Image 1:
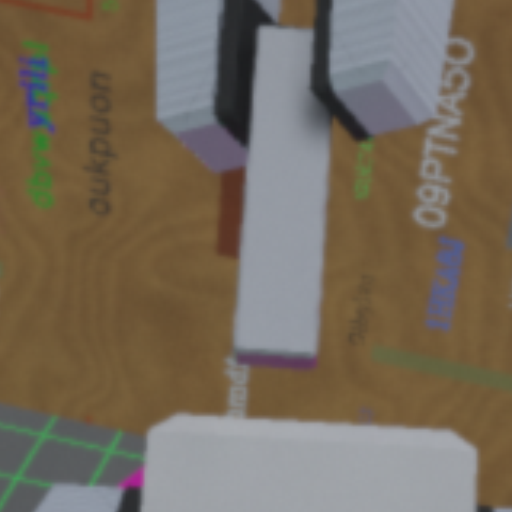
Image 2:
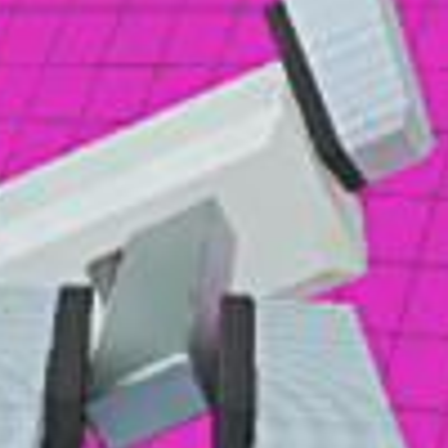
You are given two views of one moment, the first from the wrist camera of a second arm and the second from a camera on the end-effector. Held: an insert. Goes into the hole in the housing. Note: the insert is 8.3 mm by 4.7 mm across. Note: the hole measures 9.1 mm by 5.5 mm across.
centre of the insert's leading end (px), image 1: (274, 361)
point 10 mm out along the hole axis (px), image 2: (133, 313)
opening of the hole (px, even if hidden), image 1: (327, 439)
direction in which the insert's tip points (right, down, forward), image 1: [-0.05, 0.97, -0.26]
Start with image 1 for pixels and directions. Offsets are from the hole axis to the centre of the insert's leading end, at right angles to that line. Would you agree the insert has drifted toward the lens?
Yes
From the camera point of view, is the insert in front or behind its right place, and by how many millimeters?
In front, 3 mm
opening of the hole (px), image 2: (144, 273)
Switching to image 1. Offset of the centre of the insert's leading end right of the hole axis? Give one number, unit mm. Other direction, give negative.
-6
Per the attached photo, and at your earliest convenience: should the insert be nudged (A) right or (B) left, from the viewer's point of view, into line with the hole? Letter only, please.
A
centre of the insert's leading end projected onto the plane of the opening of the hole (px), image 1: (270, 427)
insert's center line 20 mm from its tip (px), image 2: (163, 325)
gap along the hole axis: 7 mm
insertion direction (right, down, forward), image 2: [0.04, -0.28, 0.96]
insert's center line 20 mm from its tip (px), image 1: (287, 174)
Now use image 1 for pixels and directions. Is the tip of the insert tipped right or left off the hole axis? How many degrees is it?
0°
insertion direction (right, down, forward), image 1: [-0.05, 0.97, -0.25]
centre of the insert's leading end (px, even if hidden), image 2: (182, 239)
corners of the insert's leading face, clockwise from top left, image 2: (131, 238), (212, 199), (234, 240), (153, 278)
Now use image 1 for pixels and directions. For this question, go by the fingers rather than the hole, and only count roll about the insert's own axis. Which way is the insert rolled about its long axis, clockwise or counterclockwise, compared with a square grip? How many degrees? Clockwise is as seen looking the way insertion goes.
31° counterclockwise
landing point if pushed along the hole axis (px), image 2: (188, 215)
